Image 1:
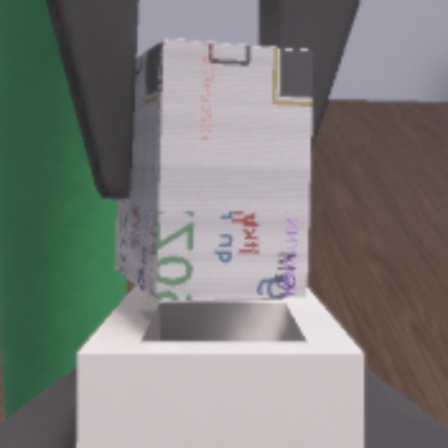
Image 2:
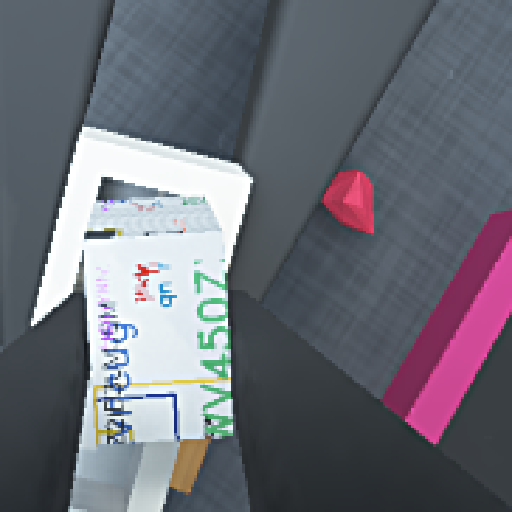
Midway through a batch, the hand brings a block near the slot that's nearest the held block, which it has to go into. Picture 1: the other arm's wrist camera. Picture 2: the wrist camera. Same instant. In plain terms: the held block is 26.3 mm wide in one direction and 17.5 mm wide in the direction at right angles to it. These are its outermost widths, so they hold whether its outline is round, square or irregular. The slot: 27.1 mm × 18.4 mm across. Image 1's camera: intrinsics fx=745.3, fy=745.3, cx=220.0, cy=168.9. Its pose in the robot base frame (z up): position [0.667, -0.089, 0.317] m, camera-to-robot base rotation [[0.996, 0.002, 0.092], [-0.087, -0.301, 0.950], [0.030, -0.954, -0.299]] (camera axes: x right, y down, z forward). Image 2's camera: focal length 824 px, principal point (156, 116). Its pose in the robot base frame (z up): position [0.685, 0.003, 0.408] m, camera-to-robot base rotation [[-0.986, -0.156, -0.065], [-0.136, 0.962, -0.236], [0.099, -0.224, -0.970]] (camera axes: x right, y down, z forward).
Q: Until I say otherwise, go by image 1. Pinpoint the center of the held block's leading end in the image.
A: (200, 281)

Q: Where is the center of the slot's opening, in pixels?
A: (223, 319)

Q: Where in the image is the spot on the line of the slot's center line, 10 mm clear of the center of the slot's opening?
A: (223, 241)

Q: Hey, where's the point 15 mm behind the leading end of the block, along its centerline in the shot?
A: (204, 164)

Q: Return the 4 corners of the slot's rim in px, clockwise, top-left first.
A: (160, 302), (286, 302), (307, 342), (139, 342)

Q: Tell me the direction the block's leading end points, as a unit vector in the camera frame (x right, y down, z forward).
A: [-0.03, 1.00, 0.00]

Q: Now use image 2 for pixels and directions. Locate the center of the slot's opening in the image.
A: (135, 267)

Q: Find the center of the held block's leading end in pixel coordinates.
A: (153, 279)

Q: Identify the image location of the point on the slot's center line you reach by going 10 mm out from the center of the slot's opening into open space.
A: (137, 285)

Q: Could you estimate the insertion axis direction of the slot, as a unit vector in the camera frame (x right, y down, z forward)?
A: [-0.05, -0.10, 0.99]

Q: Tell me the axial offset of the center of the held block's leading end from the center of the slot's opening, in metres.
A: 0.0048

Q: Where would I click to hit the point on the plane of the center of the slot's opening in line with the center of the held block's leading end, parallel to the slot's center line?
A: (152, 270)

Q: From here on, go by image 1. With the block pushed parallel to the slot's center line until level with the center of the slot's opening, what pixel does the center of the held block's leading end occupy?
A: (200, 319)

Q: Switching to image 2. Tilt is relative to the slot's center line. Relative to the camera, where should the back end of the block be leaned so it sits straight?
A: Away from the camera

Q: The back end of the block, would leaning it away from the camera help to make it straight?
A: Yes

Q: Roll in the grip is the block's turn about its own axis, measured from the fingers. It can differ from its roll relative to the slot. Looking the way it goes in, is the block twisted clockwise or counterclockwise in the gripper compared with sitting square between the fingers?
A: It's twisted counterclockwise in the gripper.

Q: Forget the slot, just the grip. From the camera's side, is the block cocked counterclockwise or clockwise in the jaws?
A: counterclockwise

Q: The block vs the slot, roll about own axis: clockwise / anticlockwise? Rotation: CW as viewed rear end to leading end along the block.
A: anticlockwise

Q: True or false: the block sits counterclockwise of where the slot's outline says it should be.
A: True.

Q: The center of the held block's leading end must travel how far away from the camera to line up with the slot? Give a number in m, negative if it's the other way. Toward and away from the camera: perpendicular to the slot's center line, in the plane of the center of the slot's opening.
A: -0.0009

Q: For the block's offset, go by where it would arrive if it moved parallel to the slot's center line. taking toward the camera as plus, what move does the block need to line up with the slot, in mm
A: +0.9 mm
